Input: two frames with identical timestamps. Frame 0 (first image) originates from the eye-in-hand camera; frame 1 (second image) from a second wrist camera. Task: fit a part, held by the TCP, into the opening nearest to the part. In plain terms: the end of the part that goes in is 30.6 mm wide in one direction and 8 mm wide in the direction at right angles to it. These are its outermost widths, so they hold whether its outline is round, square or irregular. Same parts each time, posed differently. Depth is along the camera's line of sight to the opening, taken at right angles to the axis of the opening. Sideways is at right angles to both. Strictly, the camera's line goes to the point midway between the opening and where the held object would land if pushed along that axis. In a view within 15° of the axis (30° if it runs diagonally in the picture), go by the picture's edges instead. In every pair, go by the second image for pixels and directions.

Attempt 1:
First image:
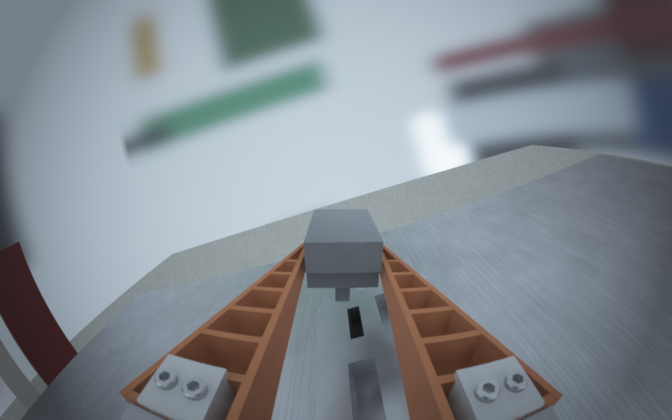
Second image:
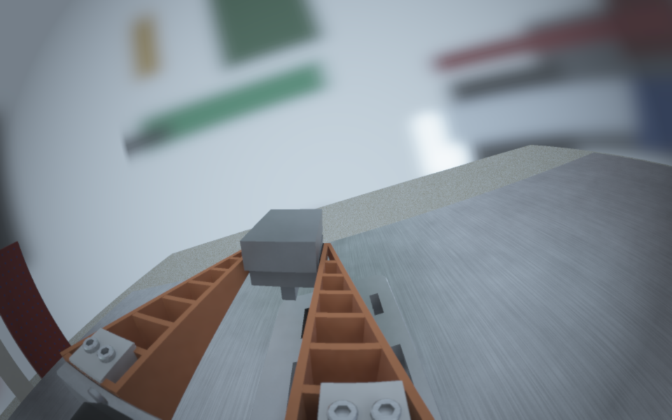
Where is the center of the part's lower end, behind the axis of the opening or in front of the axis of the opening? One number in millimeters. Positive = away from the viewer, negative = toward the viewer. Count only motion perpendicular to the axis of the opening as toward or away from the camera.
+3.5

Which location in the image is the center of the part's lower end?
[293, 286]

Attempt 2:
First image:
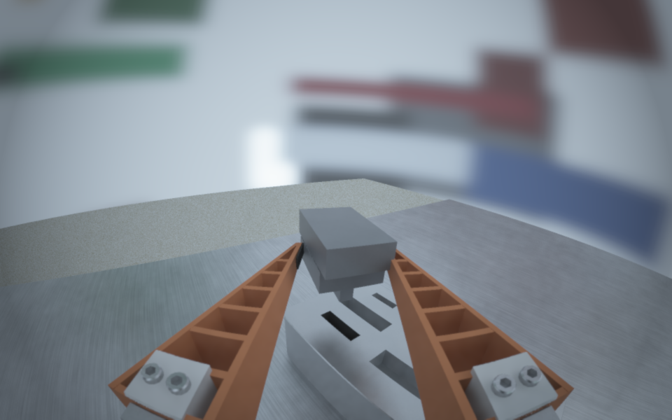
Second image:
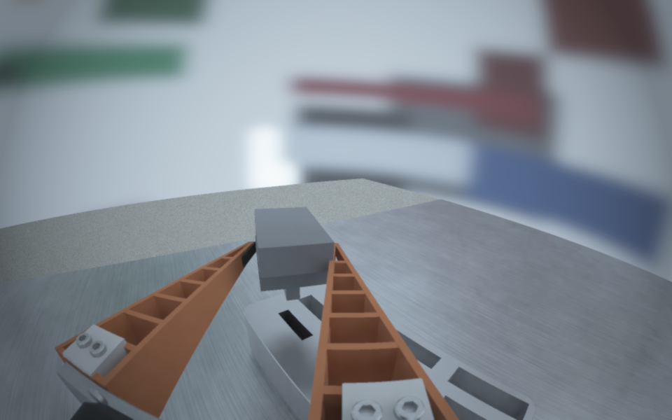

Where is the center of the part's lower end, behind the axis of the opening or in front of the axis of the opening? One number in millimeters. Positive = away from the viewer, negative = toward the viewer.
+5.1

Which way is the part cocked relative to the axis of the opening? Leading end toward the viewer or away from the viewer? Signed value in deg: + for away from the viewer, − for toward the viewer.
0

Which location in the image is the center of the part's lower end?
[288, 286]

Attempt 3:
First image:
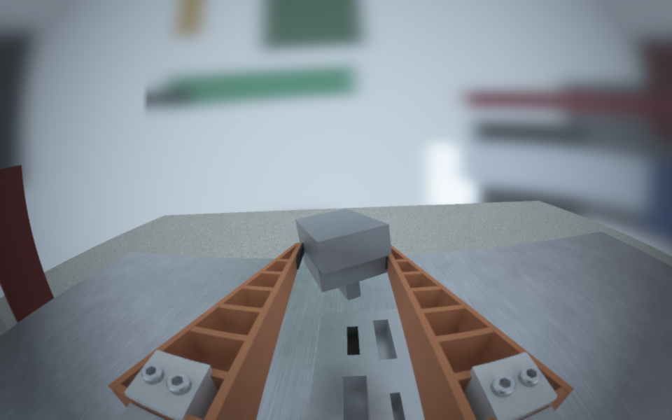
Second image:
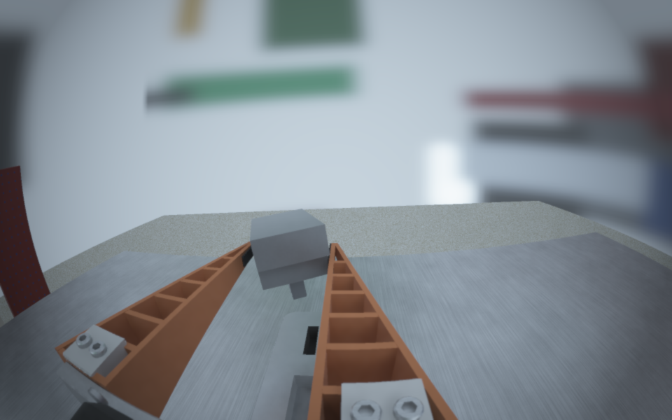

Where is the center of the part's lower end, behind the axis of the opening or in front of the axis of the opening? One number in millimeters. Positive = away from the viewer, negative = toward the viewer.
-4.4

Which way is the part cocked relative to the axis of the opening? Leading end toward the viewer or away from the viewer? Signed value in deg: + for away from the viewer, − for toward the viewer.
-4

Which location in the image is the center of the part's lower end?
[295, 287]

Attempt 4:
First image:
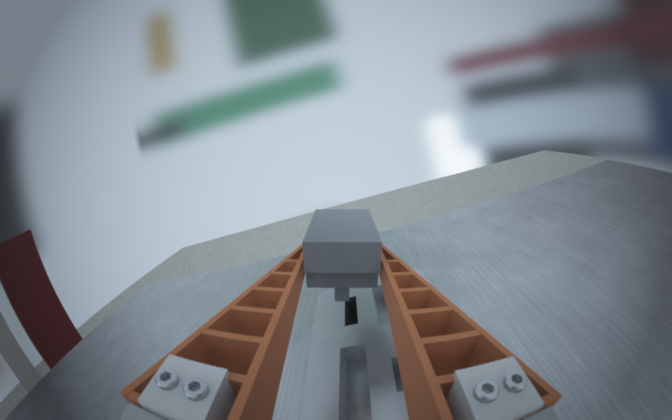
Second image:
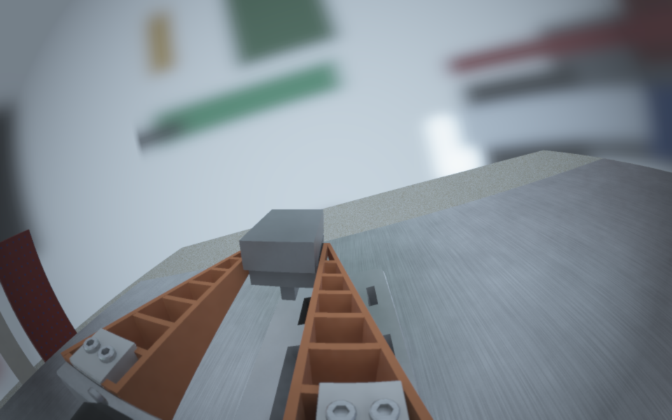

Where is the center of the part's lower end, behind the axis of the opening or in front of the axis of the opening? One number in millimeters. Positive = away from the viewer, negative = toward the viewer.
-6.3

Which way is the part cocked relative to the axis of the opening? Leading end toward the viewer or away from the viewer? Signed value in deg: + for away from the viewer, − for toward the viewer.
+6

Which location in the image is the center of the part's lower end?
[293, 286]
